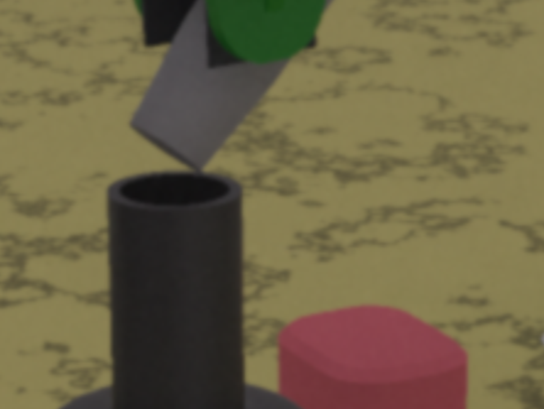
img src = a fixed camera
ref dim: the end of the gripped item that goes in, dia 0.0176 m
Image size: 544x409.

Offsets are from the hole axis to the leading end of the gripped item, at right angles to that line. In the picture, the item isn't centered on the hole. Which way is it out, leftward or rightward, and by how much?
Leftward, 1.4 mm
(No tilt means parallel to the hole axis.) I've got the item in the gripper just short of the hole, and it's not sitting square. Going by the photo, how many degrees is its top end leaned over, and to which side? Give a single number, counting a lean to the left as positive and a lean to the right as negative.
-35°
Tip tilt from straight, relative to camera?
23° toward the camera.
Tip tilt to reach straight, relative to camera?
23° away from the camera.
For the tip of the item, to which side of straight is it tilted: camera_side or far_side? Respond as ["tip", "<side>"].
["tip", "camera_side"]
